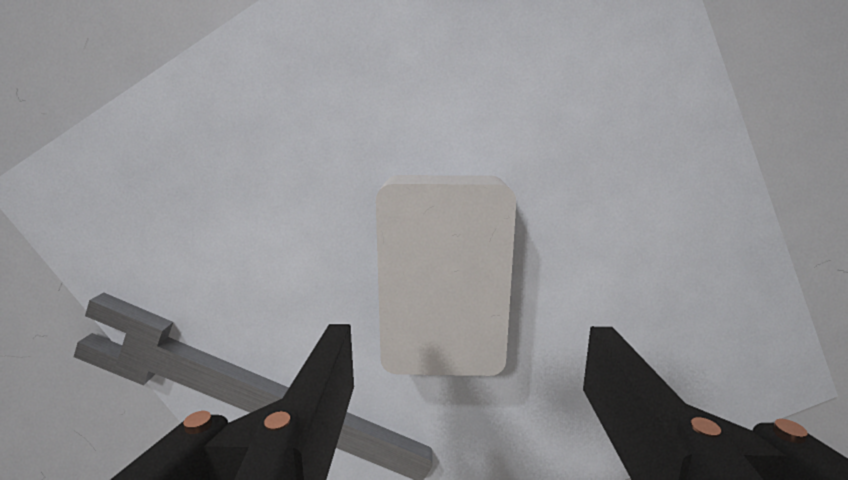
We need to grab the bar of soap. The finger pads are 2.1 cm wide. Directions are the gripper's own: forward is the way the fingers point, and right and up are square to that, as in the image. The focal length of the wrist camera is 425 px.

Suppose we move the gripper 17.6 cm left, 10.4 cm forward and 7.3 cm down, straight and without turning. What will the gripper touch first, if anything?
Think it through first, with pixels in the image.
Path of the gripper's tip: (468, 358) to (150, 366)
Height above the table: 8.8 cm to -1.6 cm
After 16.3 cm, a finger hits the wrench at (117, 358).
Answer: The wrench
